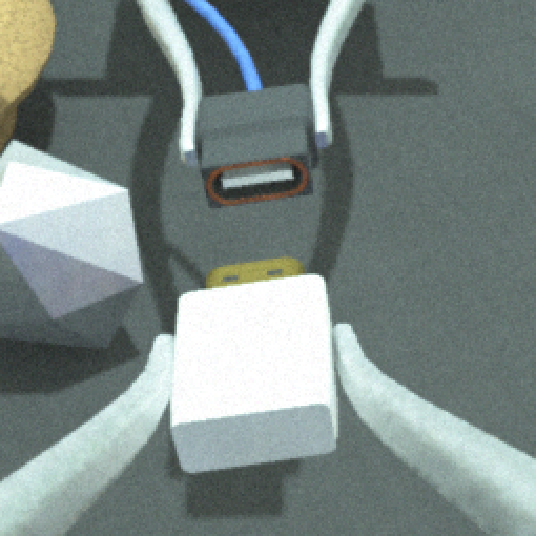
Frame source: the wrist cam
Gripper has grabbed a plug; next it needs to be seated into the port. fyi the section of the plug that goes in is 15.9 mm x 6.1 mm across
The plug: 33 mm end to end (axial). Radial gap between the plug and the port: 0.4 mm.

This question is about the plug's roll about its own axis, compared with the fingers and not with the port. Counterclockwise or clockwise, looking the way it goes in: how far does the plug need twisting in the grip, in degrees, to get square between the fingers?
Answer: clockwise, 8 degrees
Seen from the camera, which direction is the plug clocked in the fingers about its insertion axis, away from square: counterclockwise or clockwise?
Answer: counterclockwise
